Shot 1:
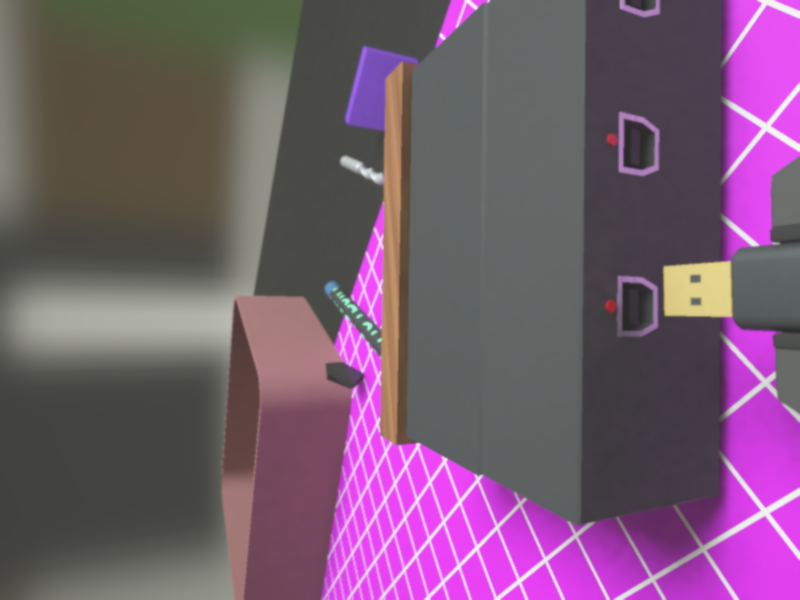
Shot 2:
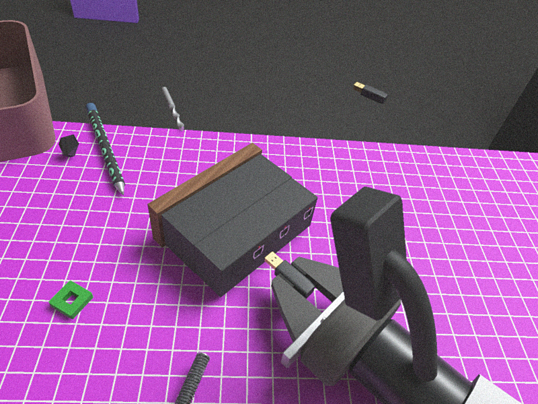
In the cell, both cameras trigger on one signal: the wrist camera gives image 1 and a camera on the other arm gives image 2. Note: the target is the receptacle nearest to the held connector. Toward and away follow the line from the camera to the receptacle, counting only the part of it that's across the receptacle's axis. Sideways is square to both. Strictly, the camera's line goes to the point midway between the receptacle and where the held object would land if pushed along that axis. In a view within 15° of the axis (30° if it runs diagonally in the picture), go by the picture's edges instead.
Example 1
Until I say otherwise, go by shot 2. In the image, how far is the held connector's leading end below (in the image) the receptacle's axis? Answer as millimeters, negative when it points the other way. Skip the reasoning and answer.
-2.3
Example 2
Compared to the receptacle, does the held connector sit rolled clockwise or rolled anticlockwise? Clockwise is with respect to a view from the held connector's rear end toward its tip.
Anticlockwise
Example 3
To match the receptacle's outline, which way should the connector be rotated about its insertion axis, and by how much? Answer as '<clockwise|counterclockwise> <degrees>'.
clockwise 3
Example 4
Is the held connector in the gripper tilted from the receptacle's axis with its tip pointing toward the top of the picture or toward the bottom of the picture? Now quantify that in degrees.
0°
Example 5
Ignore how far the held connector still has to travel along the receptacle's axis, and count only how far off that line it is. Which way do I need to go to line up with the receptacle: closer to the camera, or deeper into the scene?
Closer to the camera.
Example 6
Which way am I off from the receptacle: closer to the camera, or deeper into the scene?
Deeper into the scene.
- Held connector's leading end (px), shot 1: (678, 290)
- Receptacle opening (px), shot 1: (637, 306)
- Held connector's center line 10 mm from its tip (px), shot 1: (739, 288)
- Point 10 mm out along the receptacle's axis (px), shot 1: (689, 307)
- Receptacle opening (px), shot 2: (258, 252)
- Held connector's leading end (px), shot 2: (268, 257)
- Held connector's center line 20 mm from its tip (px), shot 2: (287, 273)
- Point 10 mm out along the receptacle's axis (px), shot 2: (267, 260)
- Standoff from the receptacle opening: 7.9 mm
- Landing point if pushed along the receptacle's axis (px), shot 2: (260, 250)
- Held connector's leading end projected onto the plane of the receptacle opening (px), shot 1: (638, 291)
